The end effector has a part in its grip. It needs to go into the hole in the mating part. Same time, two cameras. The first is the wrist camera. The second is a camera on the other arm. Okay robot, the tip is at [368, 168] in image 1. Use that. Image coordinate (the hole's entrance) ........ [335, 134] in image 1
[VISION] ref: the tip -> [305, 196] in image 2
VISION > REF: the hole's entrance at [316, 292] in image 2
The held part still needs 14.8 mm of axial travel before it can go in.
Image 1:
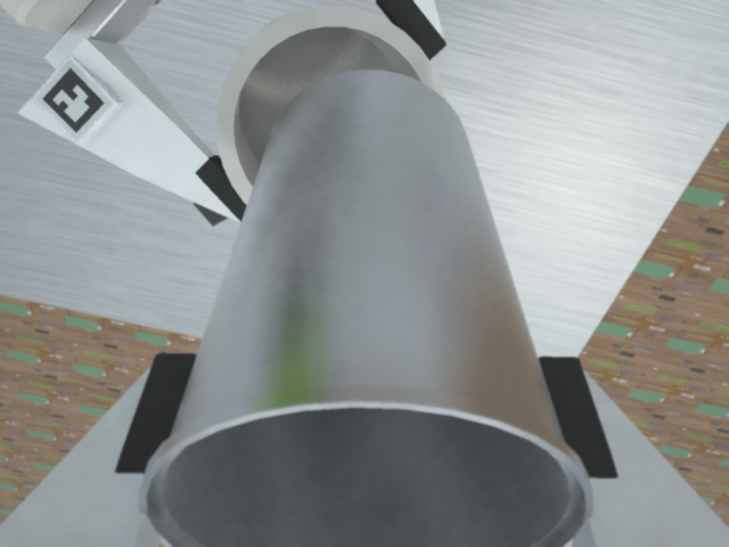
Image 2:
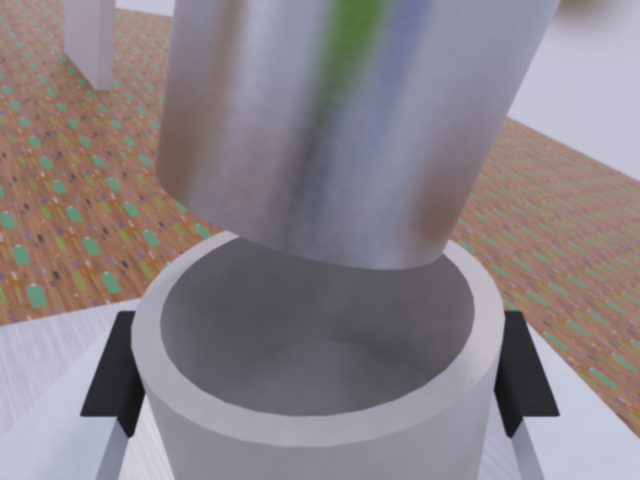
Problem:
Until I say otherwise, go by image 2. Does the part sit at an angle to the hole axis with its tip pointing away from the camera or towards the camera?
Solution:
towards
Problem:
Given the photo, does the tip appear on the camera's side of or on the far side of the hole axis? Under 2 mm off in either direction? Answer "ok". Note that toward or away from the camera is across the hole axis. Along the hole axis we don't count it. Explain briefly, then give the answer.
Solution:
Image 2: tip at [305, 196], hole at [316, 292]
Image 1: tip at [368, 168], hole at [335, 134]
Let g be the gap along the axis, d the offset away from image 2's camera, and s the offset to the right in image 2
s ≈ -0.7 mm
In image 2 it looks 17.1 mm out along the axis: 0.8 g + 0.59 d = 17.1
In image 1 it looks 11.3 mm out along the axis: 0.22 g + 0.94 d + 0.25 s = 11.3
Solving: g = 15.0 mm, d = 8.7 mm
Final answer: far side
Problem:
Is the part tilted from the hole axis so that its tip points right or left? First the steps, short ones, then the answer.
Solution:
Tip at [305, 196]
30 mm back along its center line: [357, 18]
If it were straight, that would be at [291, 11]
The difference has a component of 66.4 px right
At about 6.62 px/mm, that's 66.4 / 6.62 = 10.0 mm
Its rear end leans asin(10.0 / 30) = 19° that way, so its tip points left
Final answer: left
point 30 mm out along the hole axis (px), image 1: [350, 160]
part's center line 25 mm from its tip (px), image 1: [367, 229]
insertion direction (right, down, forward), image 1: [-0.16, -0.42, 0.89]
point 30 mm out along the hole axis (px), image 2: [304, 127]
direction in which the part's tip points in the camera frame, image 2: [-0.28, 0.89, 0.37]
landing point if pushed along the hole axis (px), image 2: [310, 265]
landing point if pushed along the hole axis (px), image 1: [359, 155]
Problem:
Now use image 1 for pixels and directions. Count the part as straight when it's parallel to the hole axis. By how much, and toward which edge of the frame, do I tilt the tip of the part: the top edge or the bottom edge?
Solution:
18° toward the bottom edge
